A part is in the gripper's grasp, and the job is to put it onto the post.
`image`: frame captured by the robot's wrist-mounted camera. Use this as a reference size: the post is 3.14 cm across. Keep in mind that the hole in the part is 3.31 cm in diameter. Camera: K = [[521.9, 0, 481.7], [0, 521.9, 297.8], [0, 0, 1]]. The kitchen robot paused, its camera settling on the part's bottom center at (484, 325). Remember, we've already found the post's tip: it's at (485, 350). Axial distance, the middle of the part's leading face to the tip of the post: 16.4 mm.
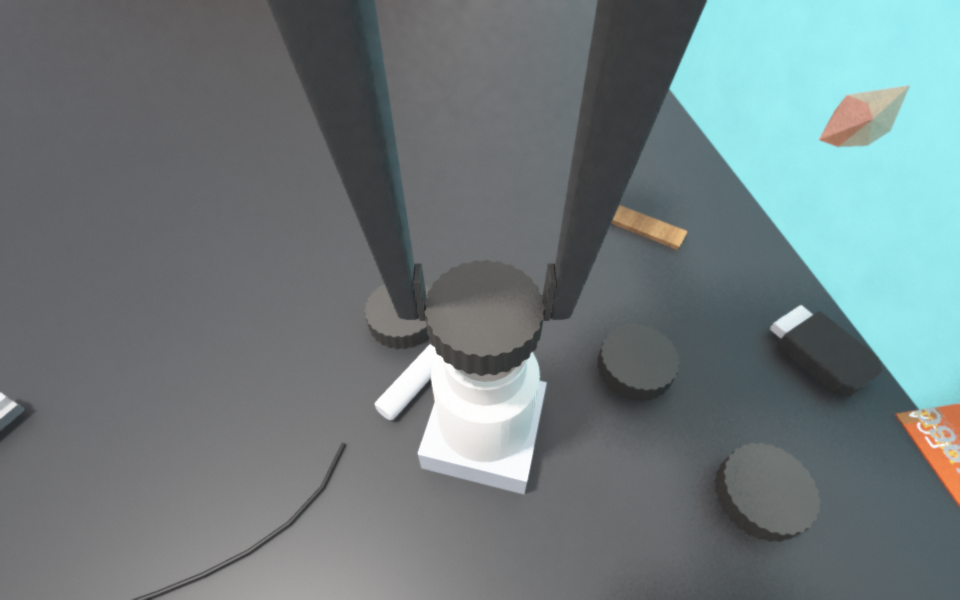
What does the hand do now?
It's lined up and straight, so slide it straight on.
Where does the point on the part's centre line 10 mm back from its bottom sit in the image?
(484, 308)
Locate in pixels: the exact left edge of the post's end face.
(444, 350)
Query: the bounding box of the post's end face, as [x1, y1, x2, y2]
[444, 317, 526, 387]
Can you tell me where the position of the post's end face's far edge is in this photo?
(485, 316)
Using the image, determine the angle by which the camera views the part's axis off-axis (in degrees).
35°
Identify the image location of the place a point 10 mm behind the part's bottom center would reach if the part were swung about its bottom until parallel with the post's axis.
(484, 308)
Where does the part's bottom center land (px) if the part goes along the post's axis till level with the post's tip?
(484, 351)
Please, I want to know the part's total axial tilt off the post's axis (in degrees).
0°
